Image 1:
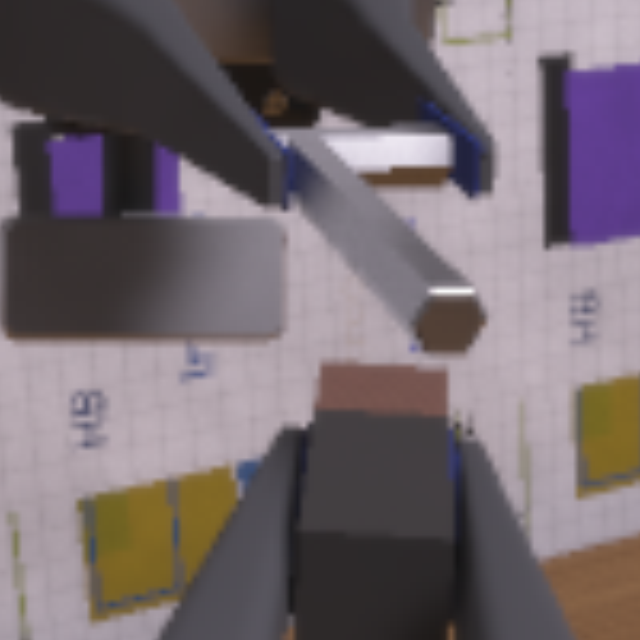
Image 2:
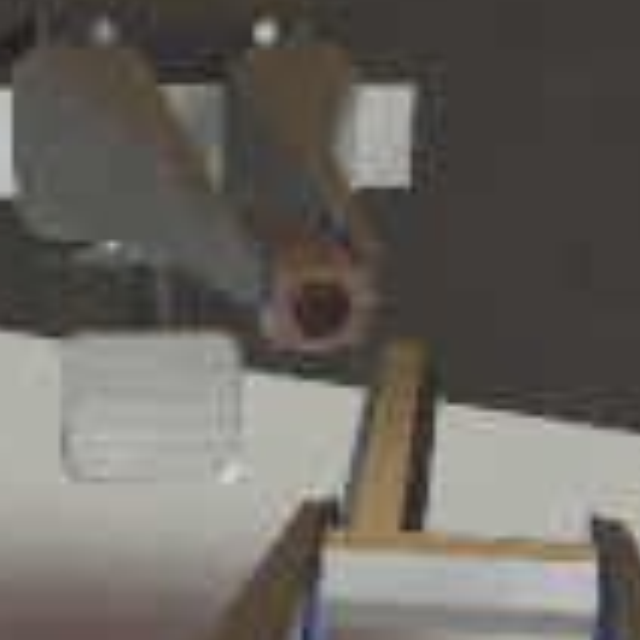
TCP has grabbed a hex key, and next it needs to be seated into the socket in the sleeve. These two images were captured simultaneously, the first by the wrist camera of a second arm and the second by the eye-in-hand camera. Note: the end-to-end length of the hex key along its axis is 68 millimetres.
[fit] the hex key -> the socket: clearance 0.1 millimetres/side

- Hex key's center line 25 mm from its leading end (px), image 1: (381, 248)
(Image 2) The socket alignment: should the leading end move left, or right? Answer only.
Left
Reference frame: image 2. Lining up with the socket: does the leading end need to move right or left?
Left
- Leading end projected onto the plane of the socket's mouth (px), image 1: (455, 386)
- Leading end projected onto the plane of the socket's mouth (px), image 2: (370, 331)
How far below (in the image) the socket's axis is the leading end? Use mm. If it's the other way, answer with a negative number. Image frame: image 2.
4
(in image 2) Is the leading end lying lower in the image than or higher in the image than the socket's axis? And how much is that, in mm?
4 mm lower
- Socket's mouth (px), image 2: (321, 308)
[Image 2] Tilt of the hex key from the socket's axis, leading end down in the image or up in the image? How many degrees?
1° up
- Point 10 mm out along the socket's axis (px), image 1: (382, 378)
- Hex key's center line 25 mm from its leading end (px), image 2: (394, 437)
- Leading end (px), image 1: (451, 323)
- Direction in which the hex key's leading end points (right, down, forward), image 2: [0.08, -0.31, 0.95]
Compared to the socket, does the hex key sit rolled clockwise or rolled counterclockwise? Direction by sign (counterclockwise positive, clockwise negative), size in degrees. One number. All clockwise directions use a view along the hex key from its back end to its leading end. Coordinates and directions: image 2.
1
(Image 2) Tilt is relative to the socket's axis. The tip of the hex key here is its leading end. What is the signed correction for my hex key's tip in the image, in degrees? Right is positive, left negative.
-19°
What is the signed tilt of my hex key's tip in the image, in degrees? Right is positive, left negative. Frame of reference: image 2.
19°
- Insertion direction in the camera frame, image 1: [-0.08, 0.32, -0.94]
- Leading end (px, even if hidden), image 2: (405, 369)
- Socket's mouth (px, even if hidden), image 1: (380, 415)
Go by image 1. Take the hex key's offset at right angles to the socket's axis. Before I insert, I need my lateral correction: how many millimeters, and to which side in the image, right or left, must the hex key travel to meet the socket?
8 mm, left
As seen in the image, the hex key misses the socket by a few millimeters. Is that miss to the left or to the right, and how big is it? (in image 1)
To the right, 8 mm
